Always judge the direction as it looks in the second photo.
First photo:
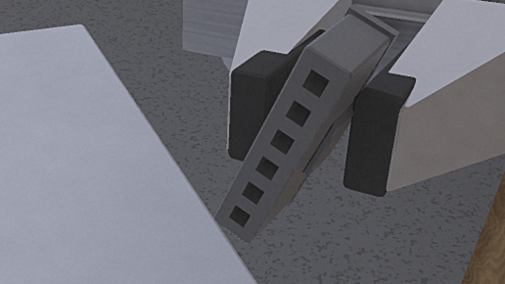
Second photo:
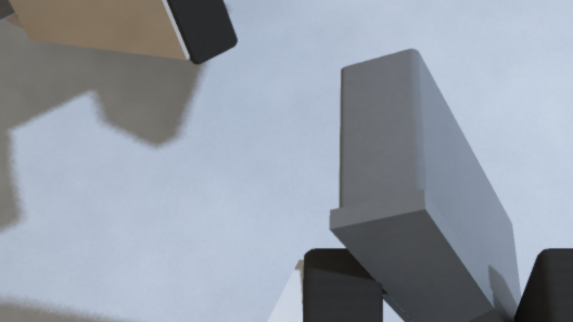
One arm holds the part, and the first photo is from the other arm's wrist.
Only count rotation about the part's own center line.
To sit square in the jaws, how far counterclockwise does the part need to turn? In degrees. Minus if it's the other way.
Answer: -22.9
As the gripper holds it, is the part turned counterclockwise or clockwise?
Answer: Counterclockwise
